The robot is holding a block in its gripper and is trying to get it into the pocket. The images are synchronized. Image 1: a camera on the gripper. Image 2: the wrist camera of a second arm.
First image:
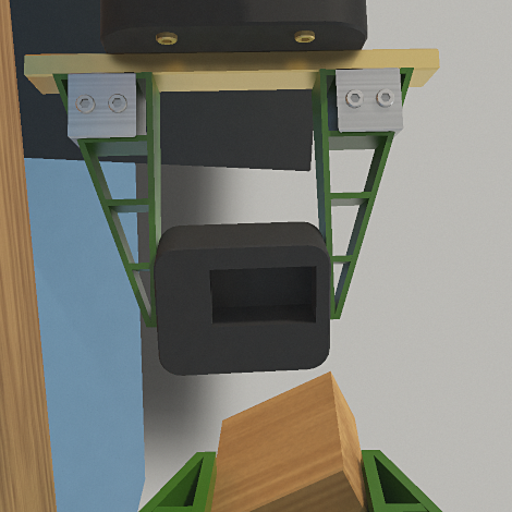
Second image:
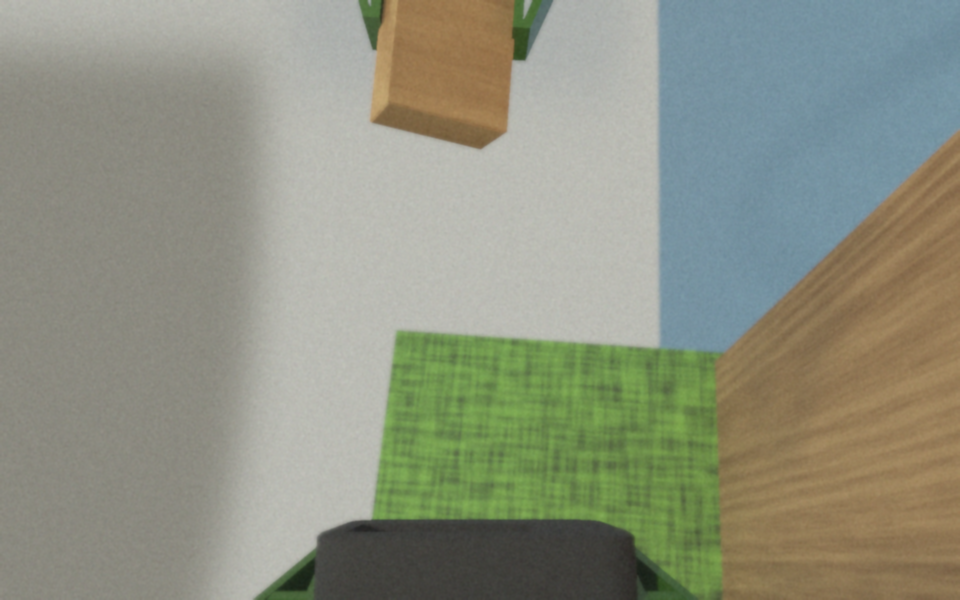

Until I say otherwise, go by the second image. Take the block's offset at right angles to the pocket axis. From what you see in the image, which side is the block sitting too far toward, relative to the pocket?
The left
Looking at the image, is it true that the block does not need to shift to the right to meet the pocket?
No
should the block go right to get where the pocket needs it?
yes
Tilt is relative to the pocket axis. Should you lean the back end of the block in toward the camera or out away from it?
away
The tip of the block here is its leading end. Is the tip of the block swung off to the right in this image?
No.
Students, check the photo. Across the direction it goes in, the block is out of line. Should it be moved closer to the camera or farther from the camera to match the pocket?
Farther
